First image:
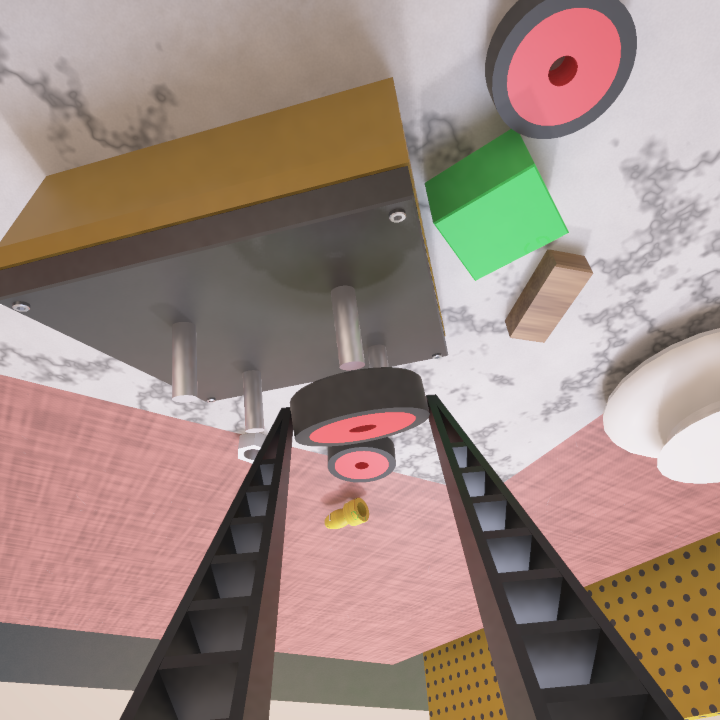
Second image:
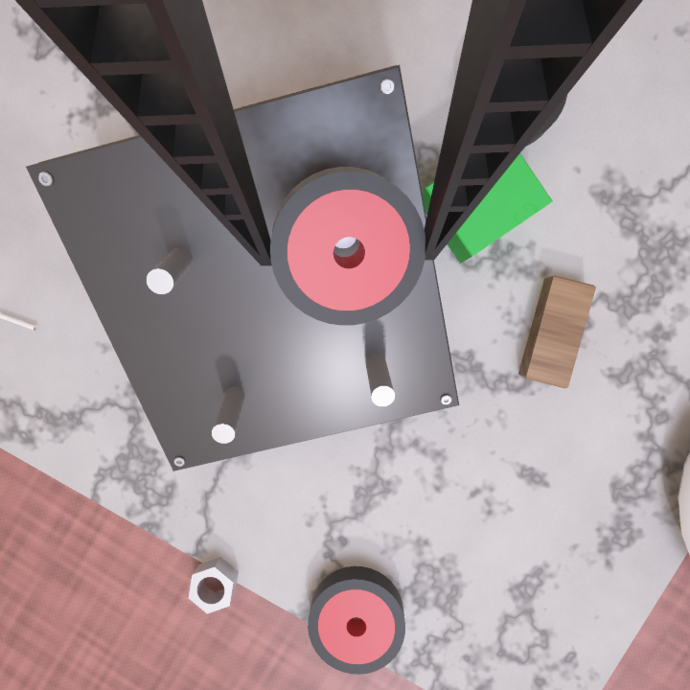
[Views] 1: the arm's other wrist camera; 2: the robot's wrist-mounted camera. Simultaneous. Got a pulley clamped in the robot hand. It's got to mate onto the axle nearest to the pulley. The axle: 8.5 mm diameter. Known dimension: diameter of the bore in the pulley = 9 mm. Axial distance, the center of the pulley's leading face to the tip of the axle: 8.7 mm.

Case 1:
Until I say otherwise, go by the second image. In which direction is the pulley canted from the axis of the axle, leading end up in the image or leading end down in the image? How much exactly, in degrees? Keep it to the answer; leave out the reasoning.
0°

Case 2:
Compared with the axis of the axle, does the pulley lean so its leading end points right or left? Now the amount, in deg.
Left, 3°

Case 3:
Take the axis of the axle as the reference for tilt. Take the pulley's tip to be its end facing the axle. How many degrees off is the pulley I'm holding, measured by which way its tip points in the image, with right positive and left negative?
-3°

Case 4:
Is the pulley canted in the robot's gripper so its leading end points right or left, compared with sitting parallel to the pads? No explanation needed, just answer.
Left
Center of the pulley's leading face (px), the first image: (355, 390)
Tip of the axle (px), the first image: (352, 365)
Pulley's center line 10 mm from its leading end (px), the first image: (361, 420)
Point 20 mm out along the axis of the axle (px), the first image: (359, 424)
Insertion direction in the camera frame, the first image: [-0.13, -0.93, 0.35]
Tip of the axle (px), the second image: (343, 235)
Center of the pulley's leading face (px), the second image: (344, 242)
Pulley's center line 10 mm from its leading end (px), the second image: (348, 250)
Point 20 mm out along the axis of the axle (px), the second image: (346, 251)
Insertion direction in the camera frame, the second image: [-0.05, -0.41, 0.91]
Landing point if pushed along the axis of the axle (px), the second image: (343, 235)
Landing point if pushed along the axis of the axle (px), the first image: (352, 366)
